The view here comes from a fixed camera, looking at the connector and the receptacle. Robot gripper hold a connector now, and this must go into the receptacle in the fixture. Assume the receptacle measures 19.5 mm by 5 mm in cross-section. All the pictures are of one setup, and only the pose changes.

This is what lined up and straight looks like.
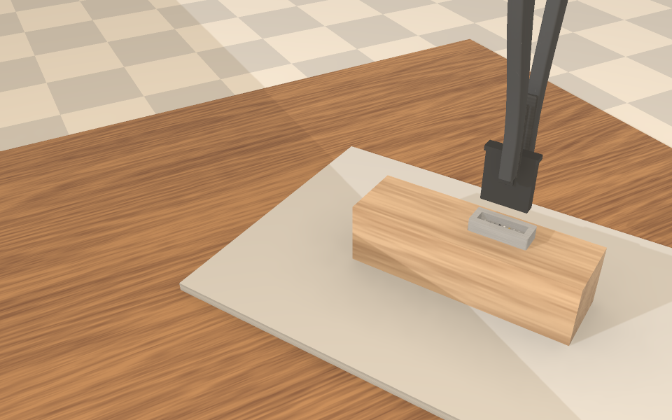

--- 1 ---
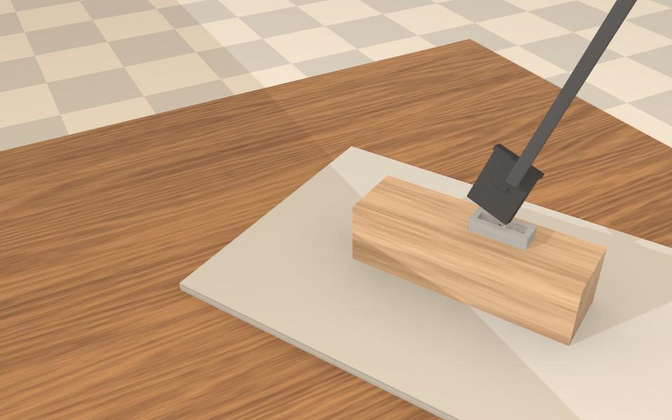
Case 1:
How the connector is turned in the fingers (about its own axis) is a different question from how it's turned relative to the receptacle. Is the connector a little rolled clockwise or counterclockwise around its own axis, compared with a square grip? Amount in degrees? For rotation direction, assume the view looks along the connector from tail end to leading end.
13° clockwise
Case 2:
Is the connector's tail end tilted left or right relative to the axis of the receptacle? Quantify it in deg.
22° right
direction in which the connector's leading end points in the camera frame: [-0.39, 0.79, 0.47]
